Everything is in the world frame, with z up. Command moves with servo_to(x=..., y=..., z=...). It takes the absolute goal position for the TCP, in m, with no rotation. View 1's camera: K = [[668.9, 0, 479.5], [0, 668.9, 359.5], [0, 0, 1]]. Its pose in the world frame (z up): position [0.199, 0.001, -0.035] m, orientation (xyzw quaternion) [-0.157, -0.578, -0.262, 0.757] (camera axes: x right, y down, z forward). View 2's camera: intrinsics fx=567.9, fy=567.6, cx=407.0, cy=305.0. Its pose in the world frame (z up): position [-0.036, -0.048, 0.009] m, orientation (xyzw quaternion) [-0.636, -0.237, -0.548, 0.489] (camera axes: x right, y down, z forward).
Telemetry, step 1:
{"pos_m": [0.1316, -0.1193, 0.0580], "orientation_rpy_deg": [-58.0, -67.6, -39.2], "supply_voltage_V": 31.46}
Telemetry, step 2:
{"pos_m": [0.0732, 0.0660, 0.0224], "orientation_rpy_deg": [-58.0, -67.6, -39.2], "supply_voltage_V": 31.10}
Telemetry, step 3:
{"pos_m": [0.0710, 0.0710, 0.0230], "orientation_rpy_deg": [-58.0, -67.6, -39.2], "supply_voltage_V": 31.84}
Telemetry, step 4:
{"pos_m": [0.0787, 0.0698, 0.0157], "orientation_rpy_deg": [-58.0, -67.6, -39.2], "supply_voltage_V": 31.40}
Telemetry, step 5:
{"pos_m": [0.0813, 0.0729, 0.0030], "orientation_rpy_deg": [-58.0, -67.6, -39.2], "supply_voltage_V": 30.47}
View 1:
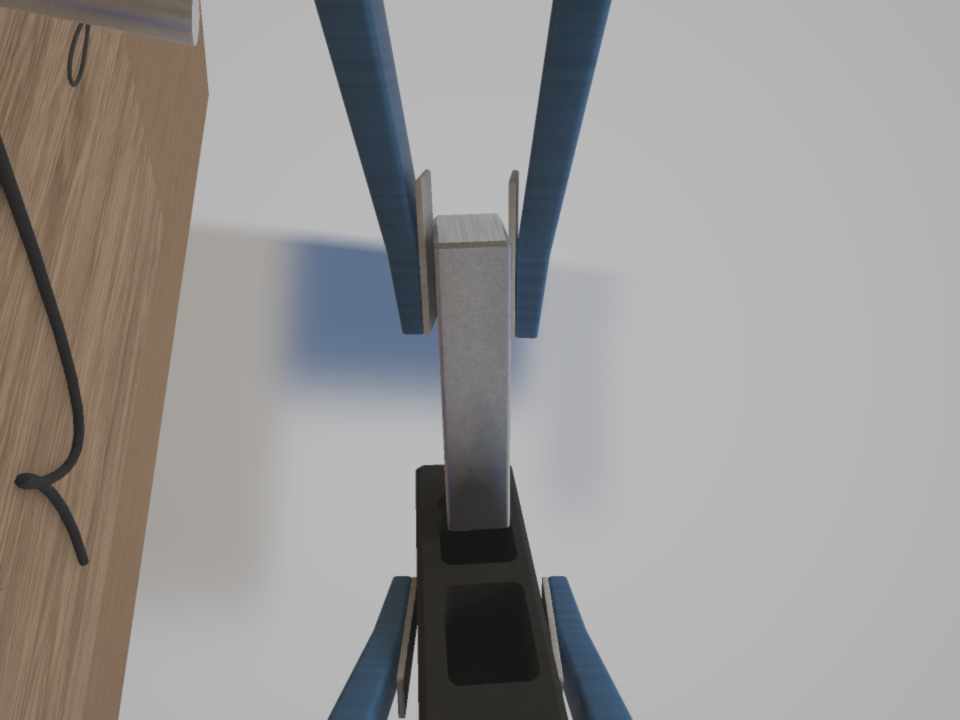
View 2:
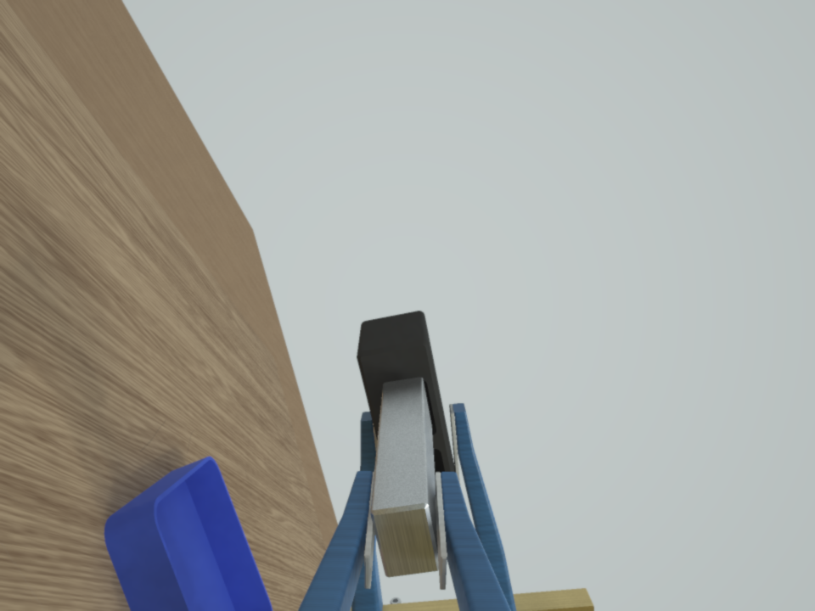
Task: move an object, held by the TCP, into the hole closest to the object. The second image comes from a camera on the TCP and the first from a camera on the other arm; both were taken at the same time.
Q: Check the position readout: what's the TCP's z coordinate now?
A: 0.0030
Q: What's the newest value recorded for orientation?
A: [-58.0, -67.6, -39.2]
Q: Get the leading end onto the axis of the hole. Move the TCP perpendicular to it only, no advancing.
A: servo_to(x=0.0860, y=0.0724, z=0.0019)
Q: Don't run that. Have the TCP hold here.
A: servo_to(x=0.0813, y=0.0729, z=0.0030)
